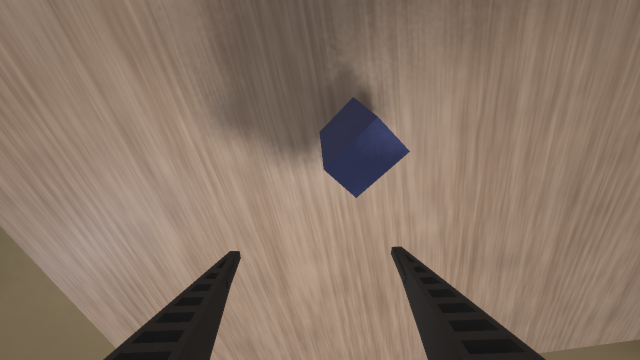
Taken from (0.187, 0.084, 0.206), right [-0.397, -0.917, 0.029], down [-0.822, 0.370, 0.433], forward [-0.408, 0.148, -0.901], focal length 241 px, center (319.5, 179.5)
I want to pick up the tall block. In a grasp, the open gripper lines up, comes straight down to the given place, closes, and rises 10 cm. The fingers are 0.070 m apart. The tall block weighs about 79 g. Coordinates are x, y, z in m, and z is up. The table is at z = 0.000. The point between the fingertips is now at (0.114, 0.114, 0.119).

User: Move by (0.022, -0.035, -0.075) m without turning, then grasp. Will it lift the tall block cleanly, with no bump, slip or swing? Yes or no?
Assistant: Yes

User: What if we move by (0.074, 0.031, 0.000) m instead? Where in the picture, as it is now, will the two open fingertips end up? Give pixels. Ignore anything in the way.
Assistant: (54, 137) and (252, 133)

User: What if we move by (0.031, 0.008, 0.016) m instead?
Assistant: (163, 232) and (359, 227)
